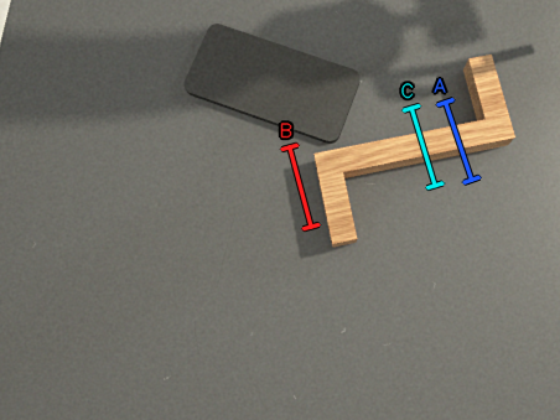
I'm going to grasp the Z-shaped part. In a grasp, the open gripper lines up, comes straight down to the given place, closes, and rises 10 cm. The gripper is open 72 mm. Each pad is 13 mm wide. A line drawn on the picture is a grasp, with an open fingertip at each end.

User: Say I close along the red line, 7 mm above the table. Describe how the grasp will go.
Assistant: The fingers miss it, and close on air.
